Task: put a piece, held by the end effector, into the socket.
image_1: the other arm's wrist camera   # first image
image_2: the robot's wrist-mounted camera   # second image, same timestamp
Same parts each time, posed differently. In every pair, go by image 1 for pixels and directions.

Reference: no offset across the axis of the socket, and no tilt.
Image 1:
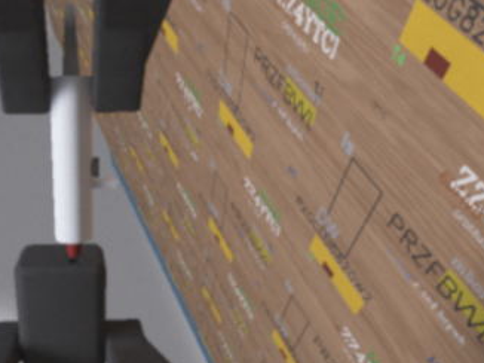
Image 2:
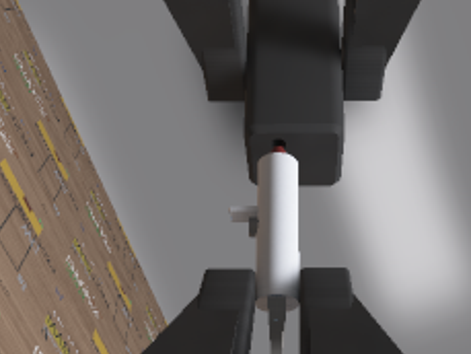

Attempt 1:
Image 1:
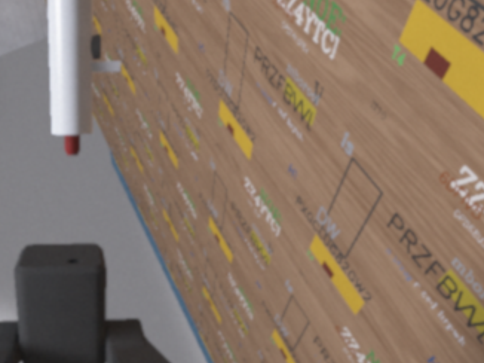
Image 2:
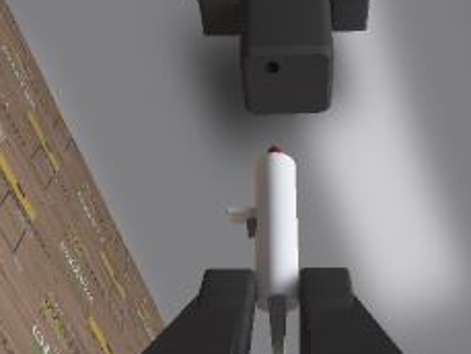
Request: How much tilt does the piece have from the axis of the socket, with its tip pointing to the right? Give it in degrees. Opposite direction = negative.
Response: -1
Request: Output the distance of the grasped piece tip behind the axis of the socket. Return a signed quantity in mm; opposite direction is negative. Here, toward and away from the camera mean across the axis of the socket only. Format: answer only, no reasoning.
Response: 0.0
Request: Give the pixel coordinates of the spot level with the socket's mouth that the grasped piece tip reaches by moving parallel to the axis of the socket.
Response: [74, 261]

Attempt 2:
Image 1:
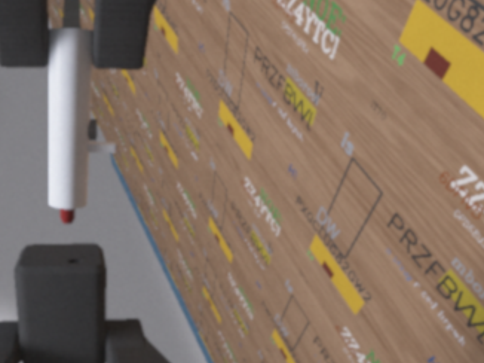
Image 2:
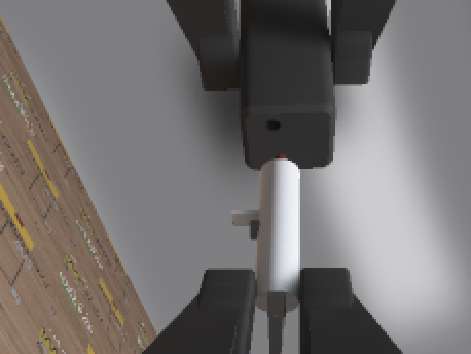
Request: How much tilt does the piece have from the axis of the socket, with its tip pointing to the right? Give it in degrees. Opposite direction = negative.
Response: -3
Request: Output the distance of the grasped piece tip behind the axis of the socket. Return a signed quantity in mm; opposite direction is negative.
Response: 0.5
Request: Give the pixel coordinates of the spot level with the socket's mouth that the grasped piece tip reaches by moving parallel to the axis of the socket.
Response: [68, 260]

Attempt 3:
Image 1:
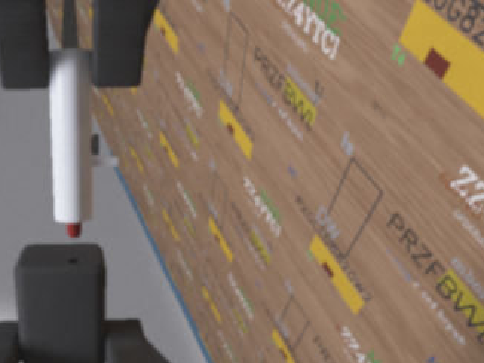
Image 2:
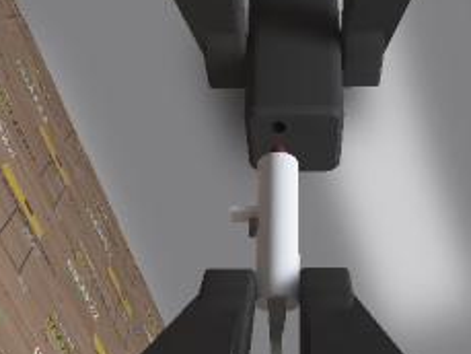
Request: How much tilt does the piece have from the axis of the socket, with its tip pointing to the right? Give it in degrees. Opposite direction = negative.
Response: 0
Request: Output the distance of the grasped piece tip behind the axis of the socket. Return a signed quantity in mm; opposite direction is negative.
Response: 0.1
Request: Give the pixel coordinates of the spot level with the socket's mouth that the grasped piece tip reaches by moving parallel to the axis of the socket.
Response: [75, 261]

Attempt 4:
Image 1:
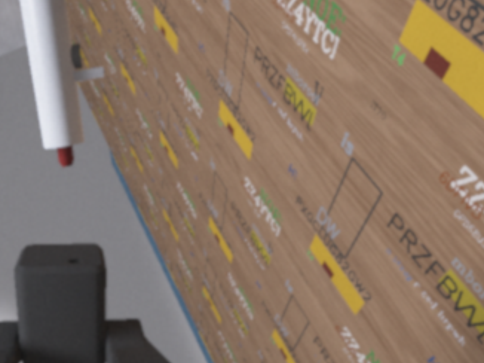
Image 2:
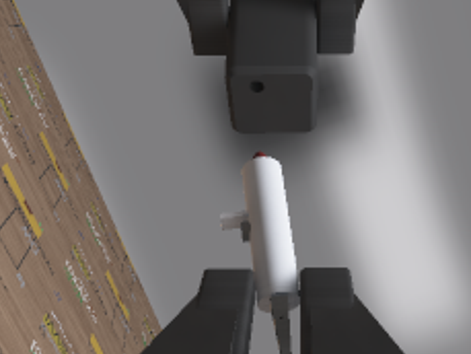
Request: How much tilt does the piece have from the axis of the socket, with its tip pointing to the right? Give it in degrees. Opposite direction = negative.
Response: 7
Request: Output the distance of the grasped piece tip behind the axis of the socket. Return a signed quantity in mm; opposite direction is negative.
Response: -1.1
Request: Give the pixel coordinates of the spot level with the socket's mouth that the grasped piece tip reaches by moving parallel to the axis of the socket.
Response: [69, 262]
